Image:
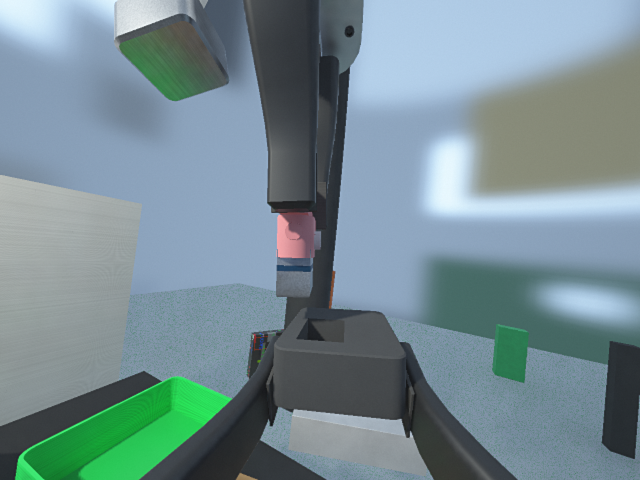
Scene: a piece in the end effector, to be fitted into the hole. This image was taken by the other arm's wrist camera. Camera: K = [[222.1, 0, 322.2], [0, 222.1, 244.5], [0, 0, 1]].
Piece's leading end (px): [295, 292]
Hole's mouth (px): [323, 328]
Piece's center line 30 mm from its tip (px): [298, 218]
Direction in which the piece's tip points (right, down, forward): [-0.03, 1.00, -0.02]
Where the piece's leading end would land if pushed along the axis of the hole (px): [295, 317]
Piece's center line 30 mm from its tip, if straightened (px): [298, 218]
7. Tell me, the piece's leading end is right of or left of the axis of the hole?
Left
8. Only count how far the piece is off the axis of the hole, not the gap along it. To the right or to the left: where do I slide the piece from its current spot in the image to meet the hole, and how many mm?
To the right, 10.6 mm
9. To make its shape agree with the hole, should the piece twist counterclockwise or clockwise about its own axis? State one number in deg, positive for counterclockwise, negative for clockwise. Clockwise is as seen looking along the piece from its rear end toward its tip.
-6
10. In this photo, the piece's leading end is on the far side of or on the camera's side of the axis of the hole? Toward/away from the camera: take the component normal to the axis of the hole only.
Far side
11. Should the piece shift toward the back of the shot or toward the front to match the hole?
Toward the front
